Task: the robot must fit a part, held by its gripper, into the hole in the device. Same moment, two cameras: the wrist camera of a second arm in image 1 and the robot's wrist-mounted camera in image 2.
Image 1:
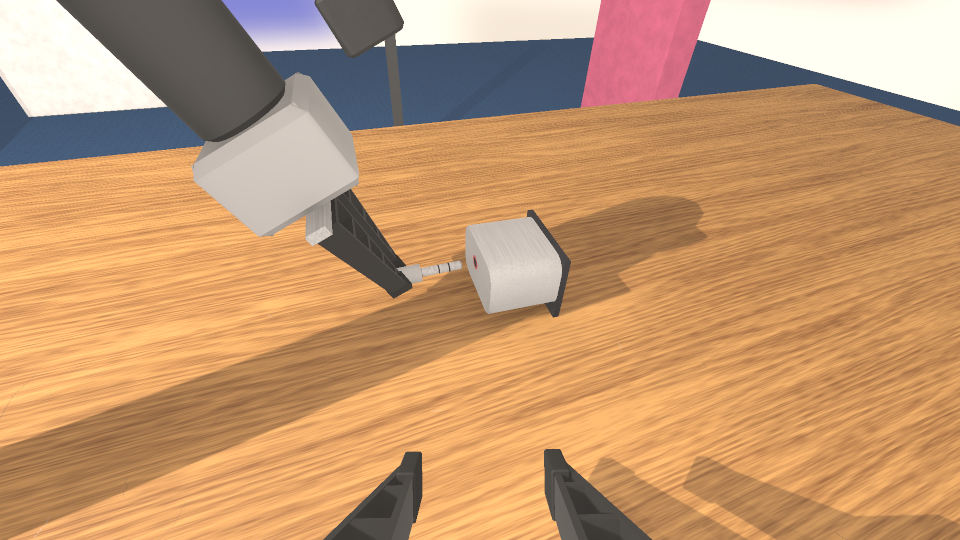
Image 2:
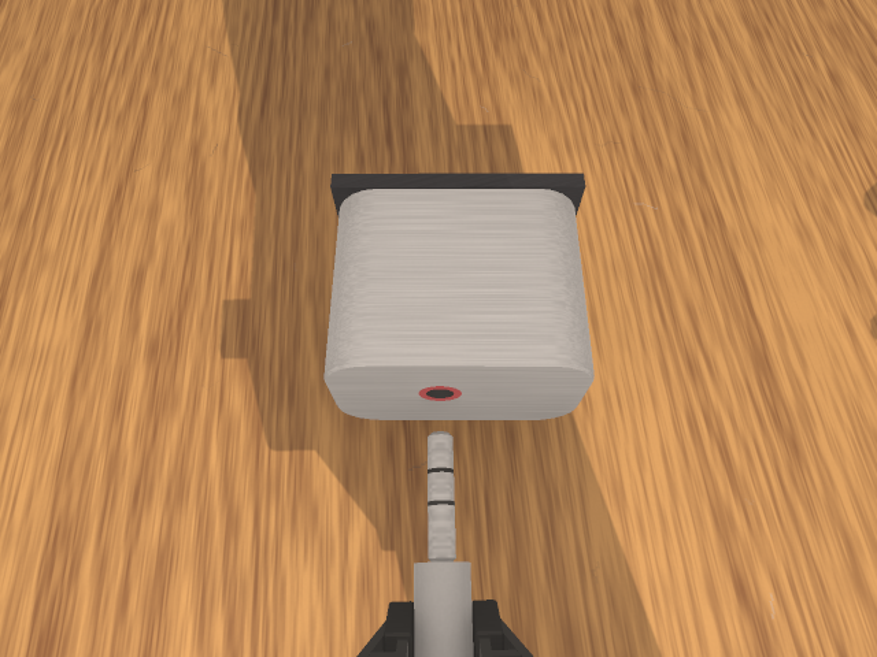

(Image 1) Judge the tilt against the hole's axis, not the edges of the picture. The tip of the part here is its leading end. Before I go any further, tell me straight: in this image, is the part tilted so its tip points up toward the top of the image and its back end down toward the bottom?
Yes
